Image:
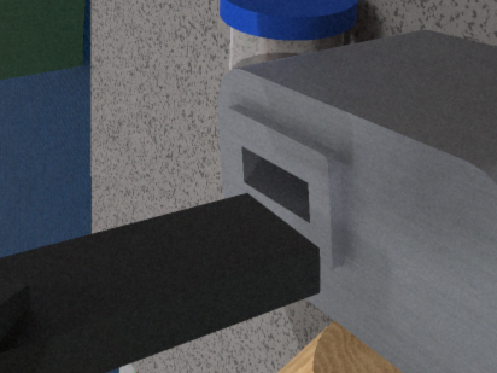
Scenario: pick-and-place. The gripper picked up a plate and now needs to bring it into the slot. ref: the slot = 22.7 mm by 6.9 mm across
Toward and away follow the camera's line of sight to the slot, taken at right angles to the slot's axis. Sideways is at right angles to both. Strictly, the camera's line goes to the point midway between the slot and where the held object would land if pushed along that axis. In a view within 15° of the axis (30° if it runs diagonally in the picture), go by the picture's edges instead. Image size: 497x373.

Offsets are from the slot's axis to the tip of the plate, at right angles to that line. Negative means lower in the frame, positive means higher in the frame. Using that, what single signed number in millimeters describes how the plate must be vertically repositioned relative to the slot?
+9 mm
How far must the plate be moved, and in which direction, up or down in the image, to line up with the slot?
9 mm up
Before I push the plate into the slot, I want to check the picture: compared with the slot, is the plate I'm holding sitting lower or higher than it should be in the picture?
lower
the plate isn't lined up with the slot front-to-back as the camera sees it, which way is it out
forward, toward the camera
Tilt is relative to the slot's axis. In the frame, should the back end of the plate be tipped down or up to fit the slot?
down
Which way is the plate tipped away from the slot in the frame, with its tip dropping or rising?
dropping
